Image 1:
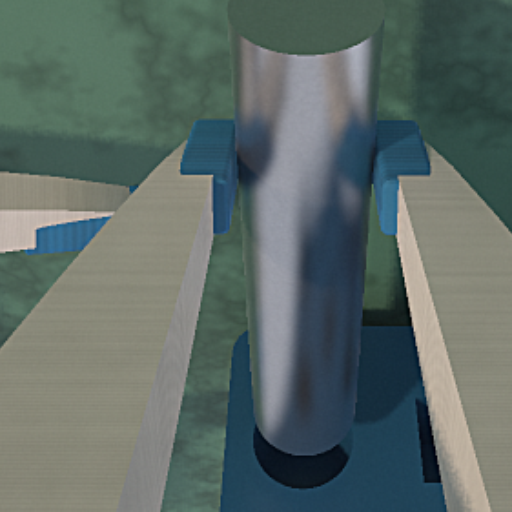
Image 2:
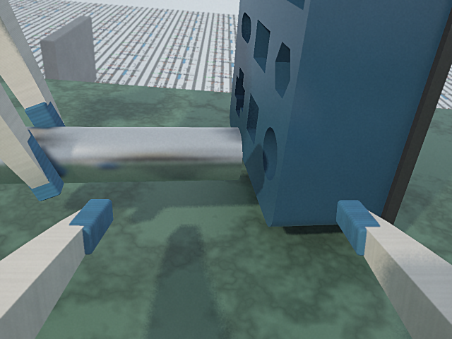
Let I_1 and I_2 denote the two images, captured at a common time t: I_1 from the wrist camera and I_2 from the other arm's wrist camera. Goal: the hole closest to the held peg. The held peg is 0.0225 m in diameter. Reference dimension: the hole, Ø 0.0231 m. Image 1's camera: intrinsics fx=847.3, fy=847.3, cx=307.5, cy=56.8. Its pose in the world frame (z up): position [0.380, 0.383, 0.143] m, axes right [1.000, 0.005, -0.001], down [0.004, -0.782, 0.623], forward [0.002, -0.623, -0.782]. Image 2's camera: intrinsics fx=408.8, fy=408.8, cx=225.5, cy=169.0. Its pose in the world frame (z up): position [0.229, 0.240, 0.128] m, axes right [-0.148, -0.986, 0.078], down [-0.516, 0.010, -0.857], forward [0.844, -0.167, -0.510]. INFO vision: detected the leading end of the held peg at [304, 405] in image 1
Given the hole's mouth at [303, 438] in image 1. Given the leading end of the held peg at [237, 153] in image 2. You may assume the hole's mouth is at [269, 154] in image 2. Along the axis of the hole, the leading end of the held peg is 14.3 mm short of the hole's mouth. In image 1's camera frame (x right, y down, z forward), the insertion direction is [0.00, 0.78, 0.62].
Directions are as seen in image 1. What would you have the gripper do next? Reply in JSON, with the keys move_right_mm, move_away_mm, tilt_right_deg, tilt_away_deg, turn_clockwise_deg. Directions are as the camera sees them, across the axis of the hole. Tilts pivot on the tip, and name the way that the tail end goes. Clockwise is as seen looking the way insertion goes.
{"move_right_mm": -0.3, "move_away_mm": 0.0, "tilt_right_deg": 0, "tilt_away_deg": 0, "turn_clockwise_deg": 0}
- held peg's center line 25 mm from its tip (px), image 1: [304, 340]
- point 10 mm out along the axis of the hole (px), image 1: [303, 415]
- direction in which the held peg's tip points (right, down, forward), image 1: [-0.01, 0.78, 0.62]
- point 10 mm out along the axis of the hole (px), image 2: [247, 154]
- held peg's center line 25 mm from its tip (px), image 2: [178, 154]
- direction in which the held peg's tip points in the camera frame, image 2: [0.99, -0.01, 0.16]
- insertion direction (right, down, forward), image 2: [0.99, -0.01, 0.17]
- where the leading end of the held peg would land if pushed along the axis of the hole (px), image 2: [269, 153]
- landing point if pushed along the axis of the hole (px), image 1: [304, 438]
